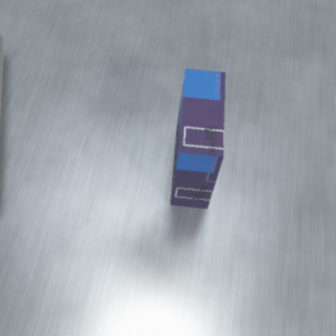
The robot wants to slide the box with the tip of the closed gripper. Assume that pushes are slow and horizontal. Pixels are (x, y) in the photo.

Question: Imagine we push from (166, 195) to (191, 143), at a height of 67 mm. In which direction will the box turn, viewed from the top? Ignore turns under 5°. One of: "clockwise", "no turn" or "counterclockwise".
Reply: no turn
